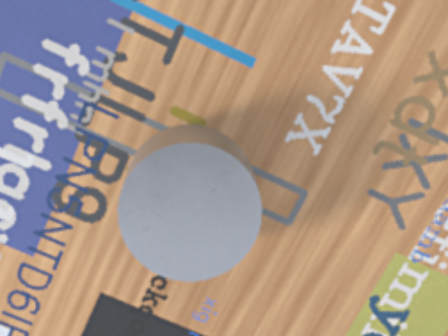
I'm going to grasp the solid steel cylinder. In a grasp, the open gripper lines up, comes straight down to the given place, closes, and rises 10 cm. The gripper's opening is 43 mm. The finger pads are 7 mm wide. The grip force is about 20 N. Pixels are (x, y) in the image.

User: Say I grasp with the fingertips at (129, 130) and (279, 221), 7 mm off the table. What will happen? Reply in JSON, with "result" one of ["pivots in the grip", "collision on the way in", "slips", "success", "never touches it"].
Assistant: {"result": "success"}
